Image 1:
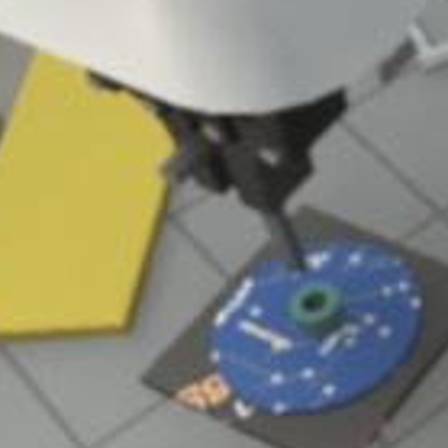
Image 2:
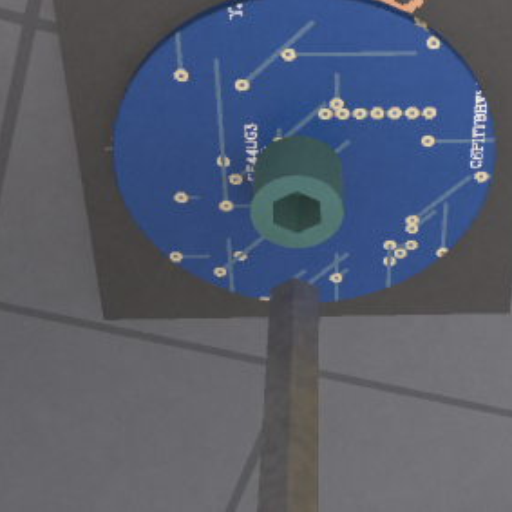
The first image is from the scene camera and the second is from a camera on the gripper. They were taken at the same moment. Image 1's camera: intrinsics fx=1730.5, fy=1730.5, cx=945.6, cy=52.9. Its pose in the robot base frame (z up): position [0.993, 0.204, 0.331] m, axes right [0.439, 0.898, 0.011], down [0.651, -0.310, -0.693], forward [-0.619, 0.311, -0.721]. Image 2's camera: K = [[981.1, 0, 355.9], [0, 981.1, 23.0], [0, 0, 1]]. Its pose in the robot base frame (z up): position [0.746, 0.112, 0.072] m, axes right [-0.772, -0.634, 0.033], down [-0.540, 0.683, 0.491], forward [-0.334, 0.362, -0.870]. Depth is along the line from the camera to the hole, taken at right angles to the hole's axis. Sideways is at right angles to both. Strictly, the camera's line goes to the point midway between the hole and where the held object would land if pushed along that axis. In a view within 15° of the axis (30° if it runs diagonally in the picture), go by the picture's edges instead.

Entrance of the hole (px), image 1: (314, 301)
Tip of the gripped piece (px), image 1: (296, 267)
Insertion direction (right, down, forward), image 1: [-0.01, 0.69, 0.72]
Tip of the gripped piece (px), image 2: (294, 295)
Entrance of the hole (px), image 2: (296, 212)
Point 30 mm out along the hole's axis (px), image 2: (290, 409)
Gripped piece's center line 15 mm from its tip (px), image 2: (291, 404)
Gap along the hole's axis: 0.0149 m
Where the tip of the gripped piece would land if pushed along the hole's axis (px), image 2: (297, 208)
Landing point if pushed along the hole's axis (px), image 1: (312, 303)

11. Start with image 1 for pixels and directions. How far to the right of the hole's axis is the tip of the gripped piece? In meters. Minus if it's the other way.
-0.0006

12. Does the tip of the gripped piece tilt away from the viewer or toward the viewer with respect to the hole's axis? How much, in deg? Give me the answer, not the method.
0 degrees

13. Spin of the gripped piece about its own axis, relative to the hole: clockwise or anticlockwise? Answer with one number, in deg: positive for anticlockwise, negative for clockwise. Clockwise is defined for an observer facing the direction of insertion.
0

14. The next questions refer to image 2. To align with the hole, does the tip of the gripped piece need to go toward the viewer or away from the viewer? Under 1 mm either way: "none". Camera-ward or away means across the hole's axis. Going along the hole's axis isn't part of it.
none
